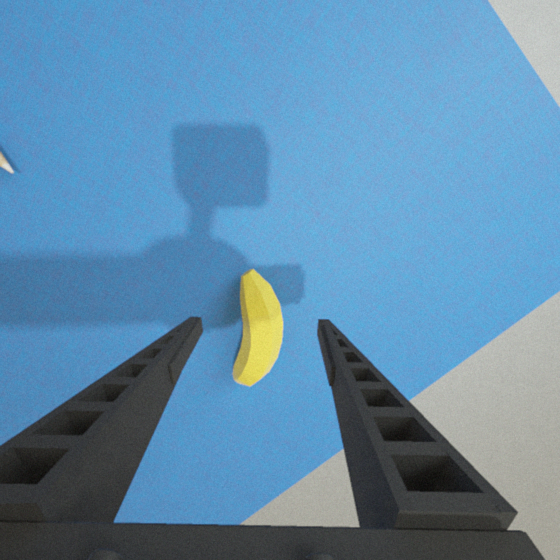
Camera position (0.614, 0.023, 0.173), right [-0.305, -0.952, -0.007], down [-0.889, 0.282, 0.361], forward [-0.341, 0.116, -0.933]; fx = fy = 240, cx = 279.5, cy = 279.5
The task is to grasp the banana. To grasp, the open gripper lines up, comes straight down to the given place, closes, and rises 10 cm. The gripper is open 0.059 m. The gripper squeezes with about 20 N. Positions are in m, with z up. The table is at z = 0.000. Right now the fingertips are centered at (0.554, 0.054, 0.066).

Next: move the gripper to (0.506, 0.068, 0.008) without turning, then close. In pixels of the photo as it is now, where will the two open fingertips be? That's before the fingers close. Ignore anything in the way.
(233, 339) and (306, 341)

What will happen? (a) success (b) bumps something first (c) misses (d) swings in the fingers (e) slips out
a

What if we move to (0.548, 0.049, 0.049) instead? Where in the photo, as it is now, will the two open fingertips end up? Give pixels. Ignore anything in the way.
(224, 316) and (325, 318)

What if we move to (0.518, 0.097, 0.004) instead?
(196, 334) and (267, 335)

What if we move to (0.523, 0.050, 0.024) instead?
(244, 328) and (325, 329)

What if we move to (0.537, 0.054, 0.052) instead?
(222, 336) and (321, 338)
